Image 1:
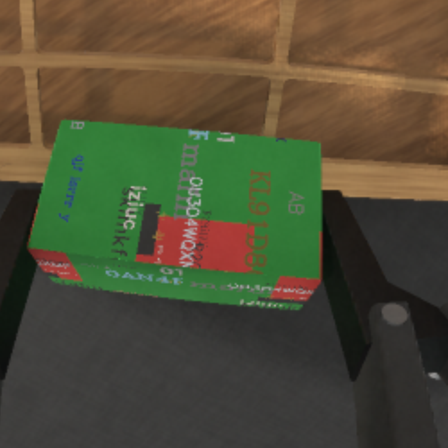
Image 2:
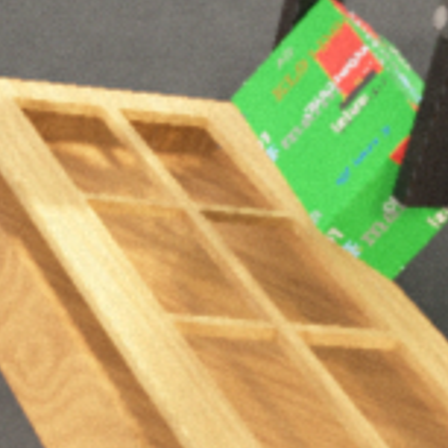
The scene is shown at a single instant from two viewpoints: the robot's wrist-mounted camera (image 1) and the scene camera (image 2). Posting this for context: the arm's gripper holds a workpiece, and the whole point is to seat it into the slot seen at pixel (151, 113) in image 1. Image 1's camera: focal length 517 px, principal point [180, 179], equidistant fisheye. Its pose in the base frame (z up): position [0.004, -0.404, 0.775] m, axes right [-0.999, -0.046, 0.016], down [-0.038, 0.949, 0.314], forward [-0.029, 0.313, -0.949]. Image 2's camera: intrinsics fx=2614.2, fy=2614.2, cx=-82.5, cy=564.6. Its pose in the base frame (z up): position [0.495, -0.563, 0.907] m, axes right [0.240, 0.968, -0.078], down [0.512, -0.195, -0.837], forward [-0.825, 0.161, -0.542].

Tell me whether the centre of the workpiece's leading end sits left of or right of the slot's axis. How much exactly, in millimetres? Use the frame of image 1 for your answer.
right, 9.6 mm
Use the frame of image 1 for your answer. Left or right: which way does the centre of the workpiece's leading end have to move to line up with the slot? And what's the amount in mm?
left, 9.6 mm
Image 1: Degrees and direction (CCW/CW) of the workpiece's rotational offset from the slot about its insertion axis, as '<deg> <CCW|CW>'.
3 CCW
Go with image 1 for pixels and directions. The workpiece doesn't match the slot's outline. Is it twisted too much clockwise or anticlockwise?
anticlockwise
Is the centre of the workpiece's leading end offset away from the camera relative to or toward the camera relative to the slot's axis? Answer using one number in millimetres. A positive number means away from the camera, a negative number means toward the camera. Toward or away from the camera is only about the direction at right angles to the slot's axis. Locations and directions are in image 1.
3.5
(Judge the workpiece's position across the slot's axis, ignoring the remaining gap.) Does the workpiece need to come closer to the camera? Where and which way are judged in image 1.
Yes.
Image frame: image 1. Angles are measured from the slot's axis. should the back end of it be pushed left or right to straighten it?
right
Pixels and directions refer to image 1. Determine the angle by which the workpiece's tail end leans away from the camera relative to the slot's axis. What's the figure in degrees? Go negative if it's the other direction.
28
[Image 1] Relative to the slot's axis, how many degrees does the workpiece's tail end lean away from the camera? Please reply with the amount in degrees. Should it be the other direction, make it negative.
28
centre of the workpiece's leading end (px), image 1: [189, 157]
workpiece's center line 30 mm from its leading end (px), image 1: [173, 278]
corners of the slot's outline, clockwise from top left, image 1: [36, 66], [271, 77], [259, 159], [43, 149]
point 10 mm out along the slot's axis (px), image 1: [149, 132]
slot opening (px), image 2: [292, 268]
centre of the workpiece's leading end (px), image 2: [308, 187]
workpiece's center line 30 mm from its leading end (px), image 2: [403, 85]
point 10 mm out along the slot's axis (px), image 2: [304, 226]
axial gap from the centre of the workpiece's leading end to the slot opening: 15.2 mm
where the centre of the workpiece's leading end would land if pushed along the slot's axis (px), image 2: [290, 251]
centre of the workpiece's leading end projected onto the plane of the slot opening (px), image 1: [188, 126]
